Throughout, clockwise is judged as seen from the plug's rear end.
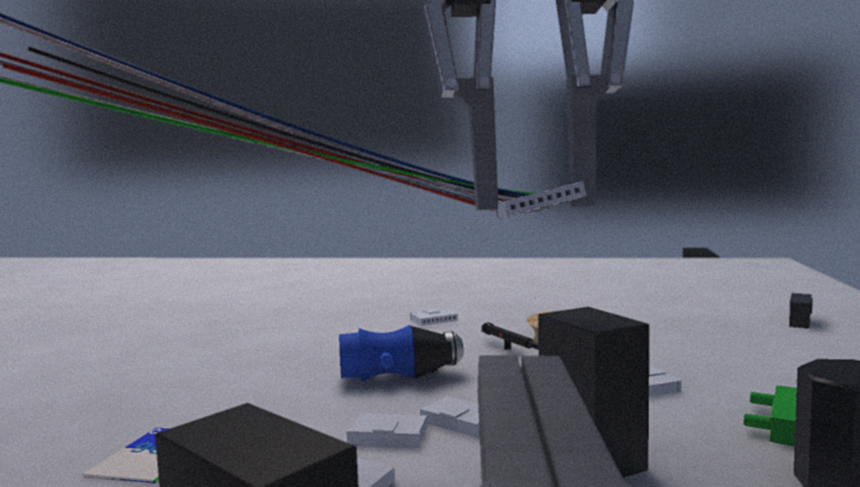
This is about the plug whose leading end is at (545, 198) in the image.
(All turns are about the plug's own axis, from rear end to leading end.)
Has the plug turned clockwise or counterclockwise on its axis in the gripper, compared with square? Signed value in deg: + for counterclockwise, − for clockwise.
-12

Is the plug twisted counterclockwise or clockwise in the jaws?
Clockwise
